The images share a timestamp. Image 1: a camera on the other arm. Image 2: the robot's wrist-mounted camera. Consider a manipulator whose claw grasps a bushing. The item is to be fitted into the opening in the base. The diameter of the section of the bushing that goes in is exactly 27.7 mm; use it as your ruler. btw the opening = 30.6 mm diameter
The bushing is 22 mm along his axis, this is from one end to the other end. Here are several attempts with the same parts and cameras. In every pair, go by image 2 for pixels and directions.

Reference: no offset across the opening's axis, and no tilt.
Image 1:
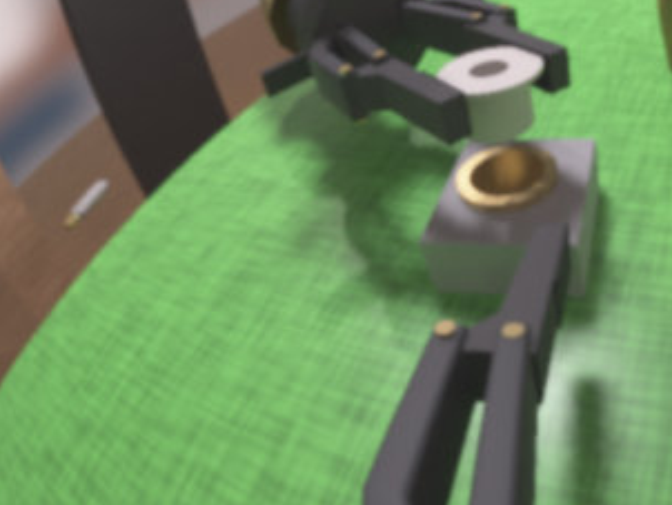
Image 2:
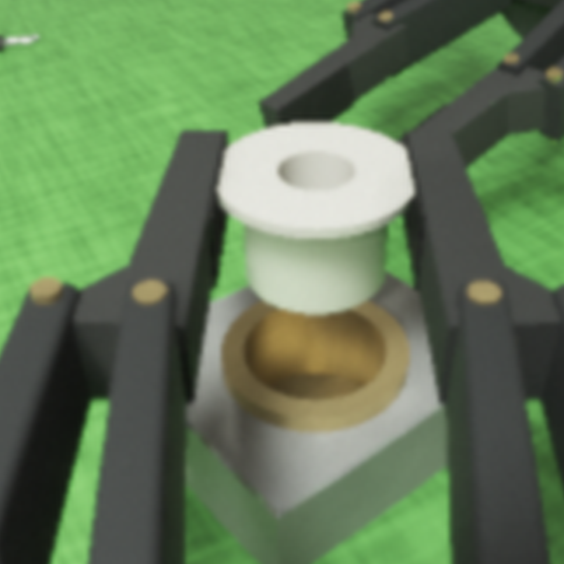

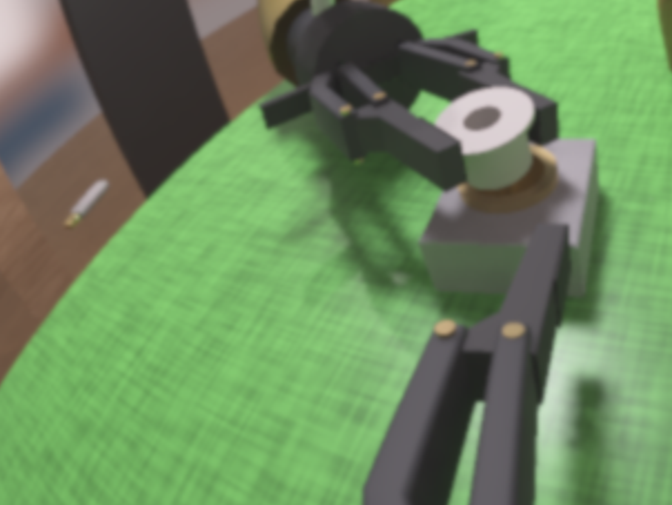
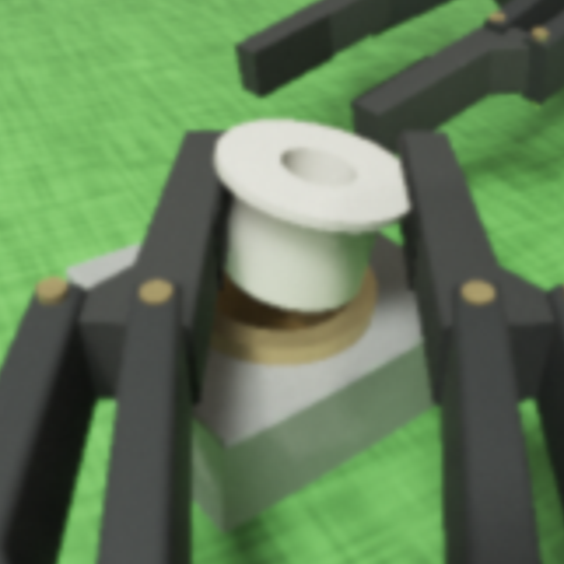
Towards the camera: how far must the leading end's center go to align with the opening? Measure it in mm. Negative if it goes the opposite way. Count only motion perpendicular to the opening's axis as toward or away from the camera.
-1.2
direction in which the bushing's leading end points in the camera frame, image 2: [-0.23, 0.89, 0.39]
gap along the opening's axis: 5.0 mm

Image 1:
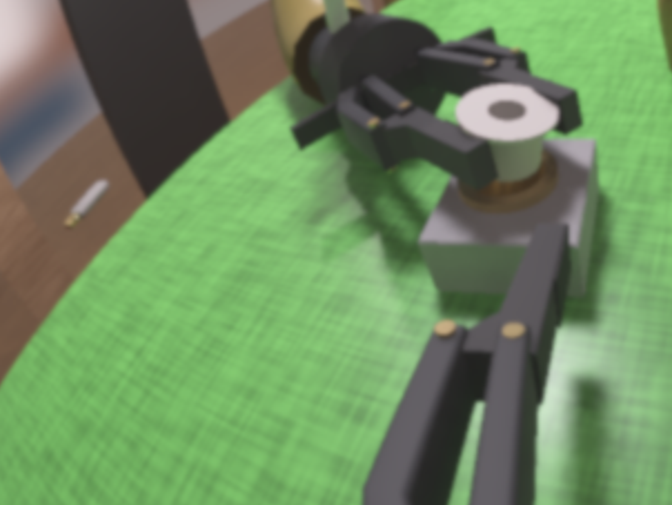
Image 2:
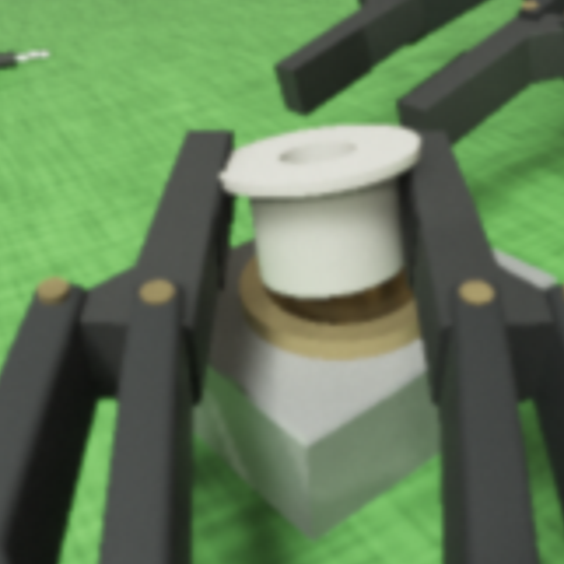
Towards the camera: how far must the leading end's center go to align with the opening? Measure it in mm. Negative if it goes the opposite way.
-2.0
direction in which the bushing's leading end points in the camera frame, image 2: [0.14, 0.96, 0.22]
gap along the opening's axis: 4.7 mm
